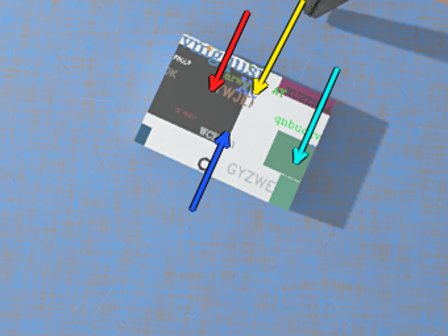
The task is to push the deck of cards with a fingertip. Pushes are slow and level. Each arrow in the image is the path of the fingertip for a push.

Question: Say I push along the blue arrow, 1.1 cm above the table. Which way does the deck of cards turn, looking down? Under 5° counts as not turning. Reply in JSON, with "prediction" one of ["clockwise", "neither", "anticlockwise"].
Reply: {"prediction": "neither"}
